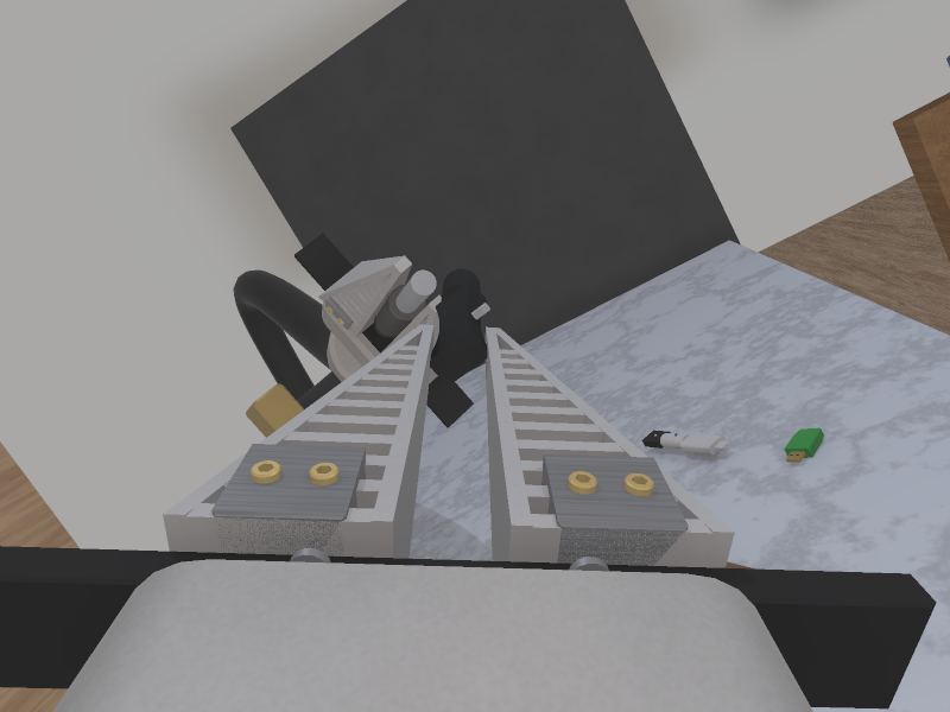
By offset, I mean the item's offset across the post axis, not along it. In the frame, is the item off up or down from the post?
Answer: down
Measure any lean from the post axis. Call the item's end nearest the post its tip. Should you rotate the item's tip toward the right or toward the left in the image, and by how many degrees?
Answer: Toward the left, 13°
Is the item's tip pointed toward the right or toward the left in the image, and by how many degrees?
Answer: Toward the right, 13°
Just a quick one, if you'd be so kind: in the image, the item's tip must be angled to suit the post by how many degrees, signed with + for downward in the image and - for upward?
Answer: +30°
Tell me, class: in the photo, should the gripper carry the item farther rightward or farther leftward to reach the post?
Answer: It should carry it farther leftward.
